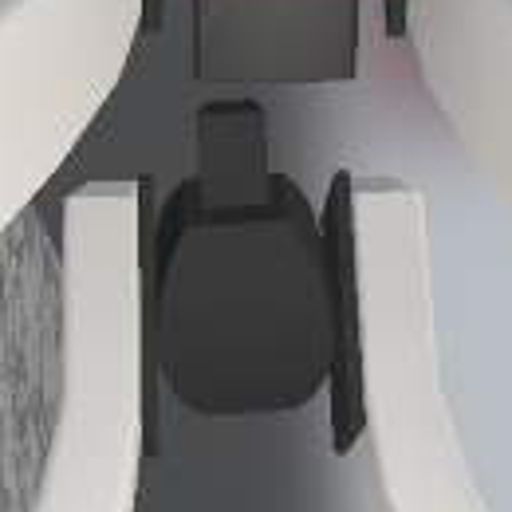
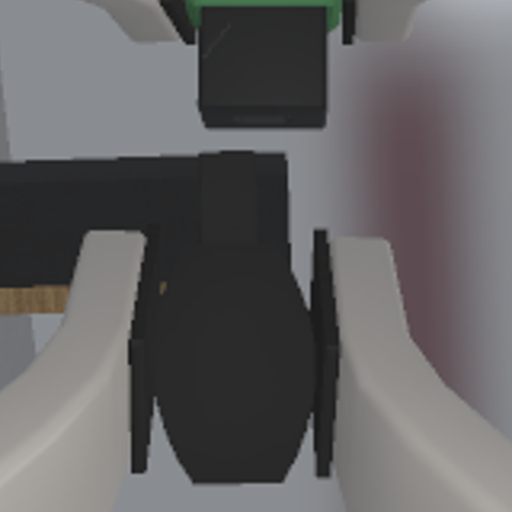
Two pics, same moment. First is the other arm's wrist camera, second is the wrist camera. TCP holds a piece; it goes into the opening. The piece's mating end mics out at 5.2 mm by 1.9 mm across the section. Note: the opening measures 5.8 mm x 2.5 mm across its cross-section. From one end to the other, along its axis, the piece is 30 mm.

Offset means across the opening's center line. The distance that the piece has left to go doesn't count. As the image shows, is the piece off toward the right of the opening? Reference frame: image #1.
No
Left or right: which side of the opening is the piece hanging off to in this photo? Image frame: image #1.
left
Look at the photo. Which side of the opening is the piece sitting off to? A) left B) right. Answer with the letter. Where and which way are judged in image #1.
A
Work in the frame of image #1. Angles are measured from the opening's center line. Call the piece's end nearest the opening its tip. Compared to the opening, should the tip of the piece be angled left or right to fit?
Right.
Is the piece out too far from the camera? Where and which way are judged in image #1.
No
